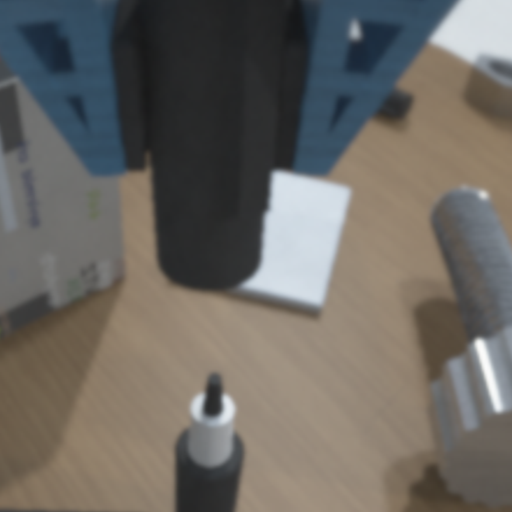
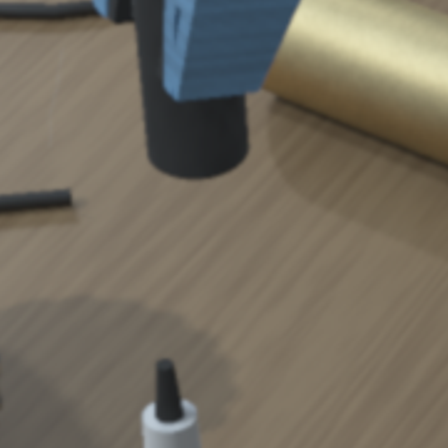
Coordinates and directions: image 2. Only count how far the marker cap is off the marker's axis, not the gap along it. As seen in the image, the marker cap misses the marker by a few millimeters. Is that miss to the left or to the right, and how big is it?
To the right, 6.6 mm

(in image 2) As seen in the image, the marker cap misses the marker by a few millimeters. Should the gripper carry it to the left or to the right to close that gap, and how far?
To the left, 6.6 mm
